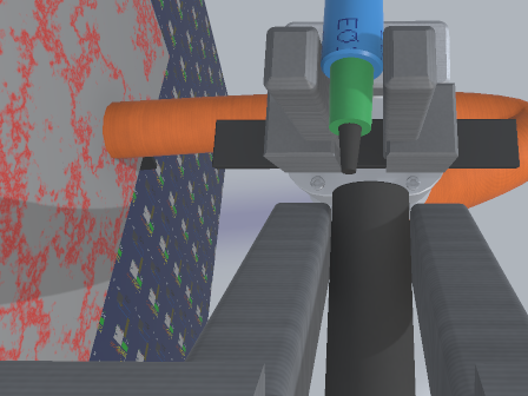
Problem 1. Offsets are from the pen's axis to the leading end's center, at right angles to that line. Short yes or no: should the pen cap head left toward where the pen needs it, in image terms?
Yes
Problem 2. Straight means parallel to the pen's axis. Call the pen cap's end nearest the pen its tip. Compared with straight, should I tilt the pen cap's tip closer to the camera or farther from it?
Farther from the camera.
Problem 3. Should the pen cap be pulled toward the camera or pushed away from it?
pulled
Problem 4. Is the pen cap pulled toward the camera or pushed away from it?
pushed
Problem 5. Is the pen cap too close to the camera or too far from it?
Too far
